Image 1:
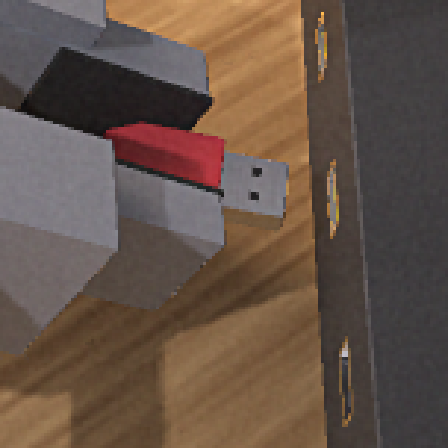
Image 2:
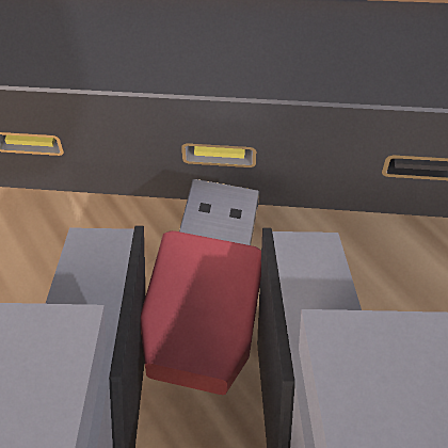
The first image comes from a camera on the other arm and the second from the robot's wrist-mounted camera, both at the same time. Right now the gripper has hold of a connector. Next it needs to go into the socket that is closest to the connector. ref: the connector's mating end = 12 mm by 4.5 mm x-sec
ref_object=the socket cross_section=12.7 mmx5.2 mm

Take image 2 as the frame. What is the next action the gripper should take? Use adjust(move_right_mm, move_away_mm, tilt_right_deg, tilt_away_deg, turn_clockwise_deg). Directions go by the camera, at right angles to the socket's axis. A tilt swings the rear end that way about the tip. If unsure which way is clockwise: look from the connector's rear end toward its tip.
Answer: adjust(-1.8, 2.3, 6, 3, -2)
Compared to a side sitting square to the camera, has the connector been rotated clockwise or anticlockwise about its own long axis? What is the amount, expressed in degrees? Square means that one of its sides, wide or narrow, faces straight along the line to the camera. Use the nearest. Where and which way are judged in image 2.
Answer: anticlockwise, 5 degrees
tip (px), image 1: (284, 197)
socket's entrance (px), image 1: (332, 199)
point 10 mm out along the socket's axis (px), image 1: (277, 196)
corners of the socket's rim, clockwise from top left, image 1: (333, 162), (337, 219), (331, 236), (328, 180)
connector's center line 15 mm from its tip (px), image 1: (200, 182)
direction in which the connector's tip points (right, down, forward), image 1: [0.98, 0.18, 0.02]
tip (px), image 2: (225, 191)
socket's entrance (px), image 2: (218, 155)
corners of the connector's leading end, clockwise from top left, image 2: (192, 177), (260, 189), (258, 204), (192, 192)
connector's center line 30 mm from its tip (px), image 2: (190, 358)
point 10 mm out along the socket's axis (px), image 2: (214, 201)
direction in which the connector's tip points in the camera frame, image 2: [0.22, -0.66, 0.72]
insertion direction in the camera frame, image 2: [0.11, -0.72, 0.69]
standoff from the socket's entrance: 9.1 mm
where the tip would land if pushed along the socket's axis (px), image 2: (228, 149)
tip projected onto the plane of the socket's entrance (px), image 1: (335, 200)
